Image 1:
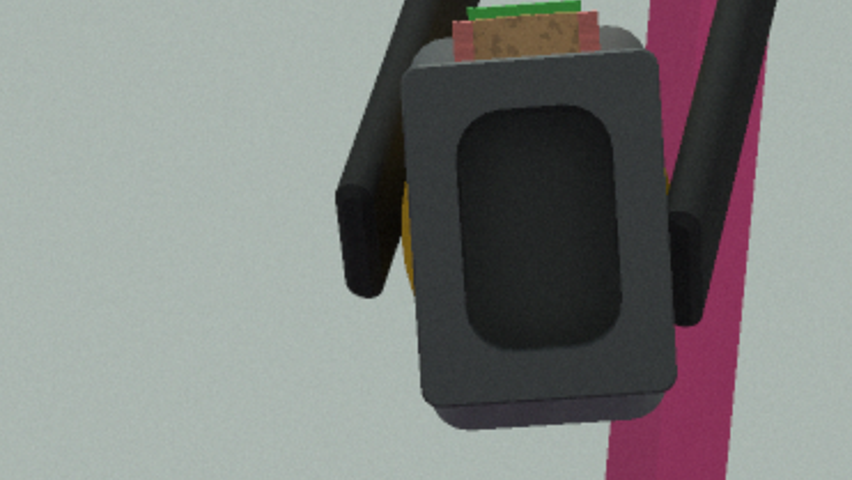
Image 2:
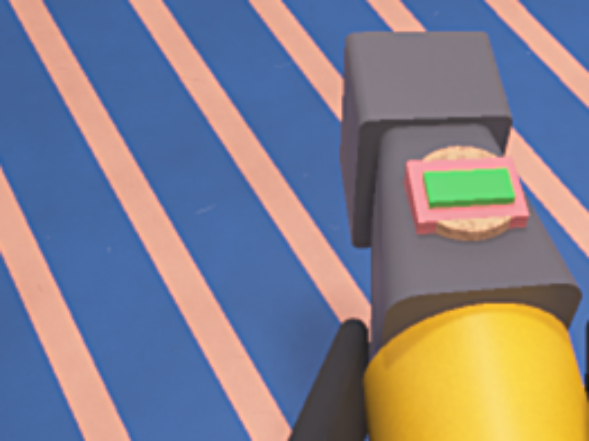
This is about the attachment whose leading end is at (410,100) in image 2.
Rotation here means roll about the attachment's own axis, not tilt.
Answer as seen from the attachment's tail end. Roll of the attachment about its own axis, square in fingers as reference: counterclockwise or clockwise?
Clockwise

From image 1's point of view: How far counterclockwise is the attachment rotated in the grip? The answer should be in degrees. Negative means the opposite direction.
+9

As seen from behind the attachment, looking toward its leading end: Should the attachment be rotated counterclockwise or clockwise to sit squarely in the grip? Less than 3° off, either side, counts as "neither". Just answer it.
Counterclockwise

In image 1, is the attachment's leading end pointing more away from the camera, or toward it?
Toward

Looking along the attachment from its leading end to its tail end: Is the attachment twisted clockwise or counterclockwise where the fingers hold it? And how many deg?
9° counterclockwise
